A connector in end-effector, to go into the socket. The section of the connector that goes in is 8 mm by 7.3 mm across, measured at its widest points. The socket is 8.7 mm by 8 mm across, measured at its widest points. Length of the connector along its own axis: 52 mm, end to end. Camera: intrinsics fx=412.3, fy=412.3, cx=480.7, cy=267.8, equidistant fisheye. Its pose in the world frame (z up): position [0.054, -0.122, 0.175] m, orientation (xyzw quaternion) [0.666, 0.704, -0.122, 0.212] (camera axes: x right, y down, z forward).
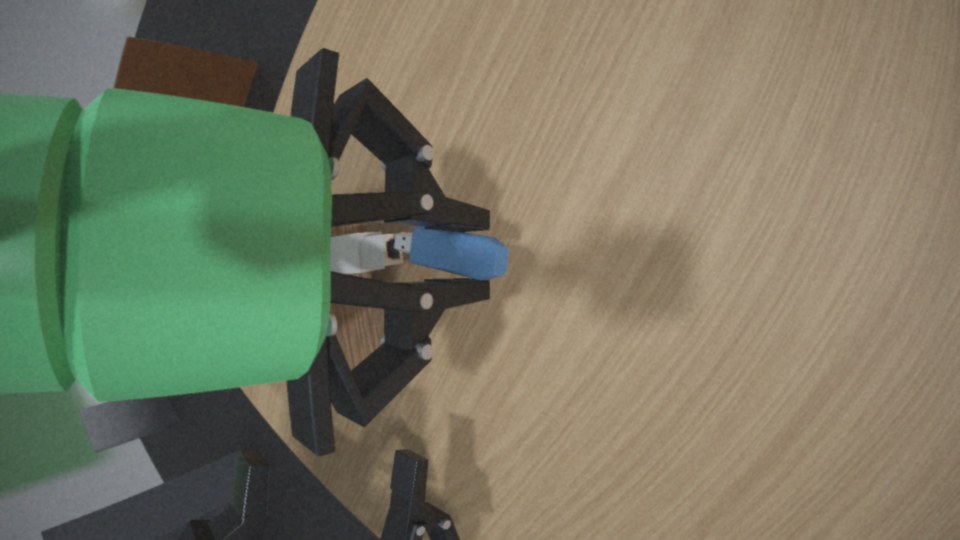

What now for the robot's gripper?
Swing the connector's back end 11° up in the image and 12° away from the camera, pivoting on its tip. Roll it 6° counterclockwise, as seen from its back end. Move the connector 3 mm down in the image and 3 mm away from the camera. Then slide it straight in.
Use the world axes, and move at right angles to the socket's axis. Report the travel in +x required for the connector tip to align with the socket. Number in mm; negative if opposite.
3
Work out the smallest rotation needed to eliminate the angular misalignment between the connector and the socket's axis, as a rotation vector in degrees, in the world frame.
[-12, -2, 11]
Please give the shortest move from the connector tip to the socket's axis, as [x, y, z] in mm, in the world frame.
[2.8, 0.4, -3.2]
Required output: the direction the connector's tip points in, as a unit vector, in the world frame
[-0.07, -0.98, -0.21]
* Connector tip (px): (401, 241)
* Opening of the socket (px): (392, 249)
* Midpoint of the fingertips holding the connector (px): (475, 254)
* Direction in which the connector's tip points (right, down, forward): [-0.77, -0.17, 0.62]
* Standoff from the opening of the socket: 8 mm
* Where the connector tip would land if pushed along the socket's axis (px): (387, 243)
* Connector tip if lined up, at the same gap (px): (406, 247)
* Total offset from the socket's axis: 4 mm
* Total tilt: 17°
